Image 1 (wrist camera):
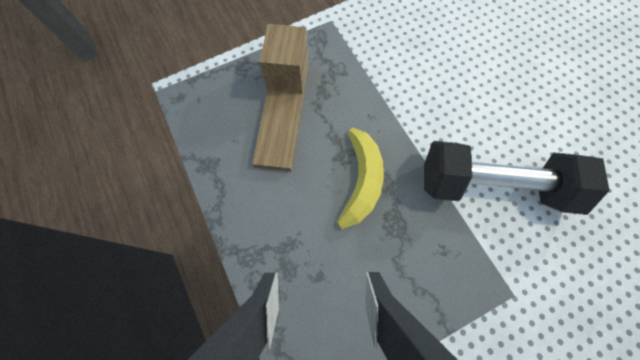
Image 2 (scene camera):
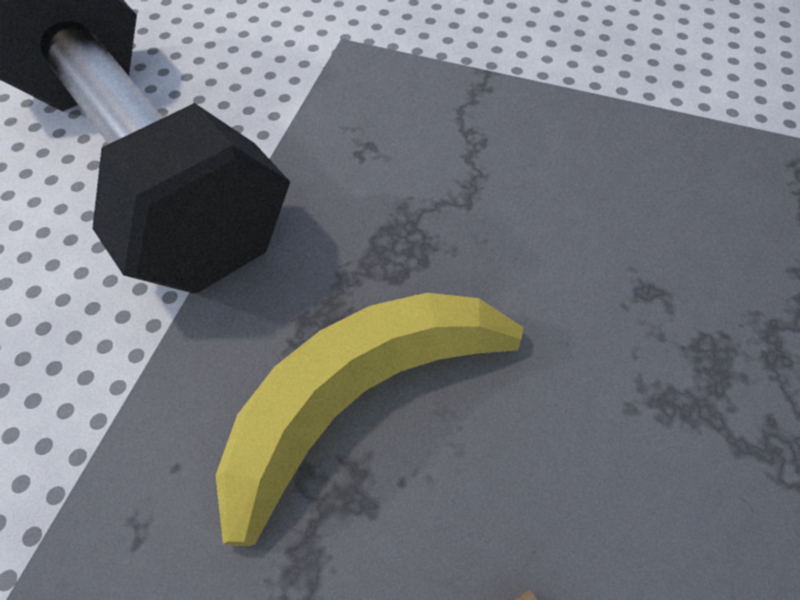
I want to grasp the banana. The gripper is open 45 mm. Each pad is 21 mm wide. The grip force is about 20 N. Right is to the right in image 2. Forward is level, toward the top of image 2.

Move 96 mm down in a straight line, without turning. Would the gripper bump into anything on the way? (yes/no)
no
